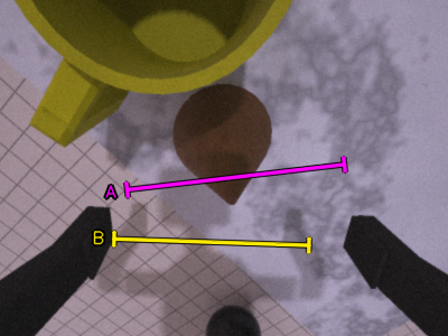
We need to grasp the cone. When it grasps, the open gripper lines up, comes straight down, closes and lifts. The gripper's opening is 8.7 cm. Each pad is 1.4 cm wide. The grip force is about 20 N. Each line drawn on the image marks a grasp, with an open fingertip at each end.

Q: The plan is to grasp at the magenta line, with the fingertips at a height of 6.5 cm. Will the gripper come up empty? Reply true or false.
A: false
